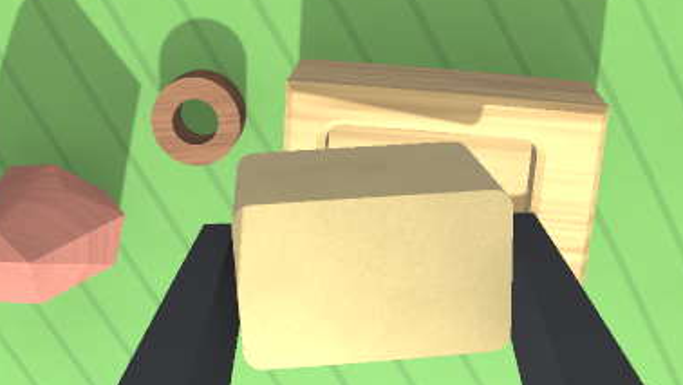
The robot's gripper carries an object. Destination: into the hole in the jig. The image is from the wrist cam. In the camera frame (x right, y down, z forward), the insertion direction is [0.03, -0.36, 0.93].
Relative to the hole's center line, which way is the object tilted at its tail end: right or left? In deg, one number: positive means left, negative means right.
-9
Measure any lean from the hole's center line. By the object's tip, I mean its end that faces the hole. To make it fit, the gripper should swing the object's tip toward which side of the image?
Right
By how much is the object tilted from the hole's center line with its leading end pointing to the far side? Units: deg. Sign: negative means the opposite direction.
3
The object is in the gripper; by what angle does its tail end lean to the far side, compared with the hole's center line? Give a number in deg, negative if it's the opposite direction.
-3
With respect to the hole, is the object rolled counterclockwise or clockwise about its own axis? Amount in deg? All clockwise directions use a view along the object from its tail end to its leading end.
counterclockwise, 6°
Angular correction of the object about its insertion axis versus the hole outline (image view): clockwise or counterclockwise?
clockwise
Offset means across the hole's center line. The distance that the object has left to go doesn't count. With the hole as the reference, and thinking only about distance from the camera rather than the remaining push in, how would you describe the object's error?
Closer to the camera than the target
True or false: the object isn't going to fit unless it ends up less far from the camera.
False
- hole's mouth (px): (427, 198)
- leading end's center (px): (356, 218)
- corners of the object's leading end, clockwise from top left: (235, 154), (470, 140), (470, 278), (246, 294)
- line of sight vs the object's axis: 18°
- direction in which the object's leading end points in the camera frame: [-0.12, -0.31, 0.94]
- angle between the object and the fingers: 9°
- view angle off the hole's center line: 19°
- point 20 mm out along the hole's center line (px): (428, 228)
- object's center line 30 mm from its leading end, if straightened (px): (347, 274)
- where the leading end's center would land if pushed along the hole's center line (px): (362, 183)
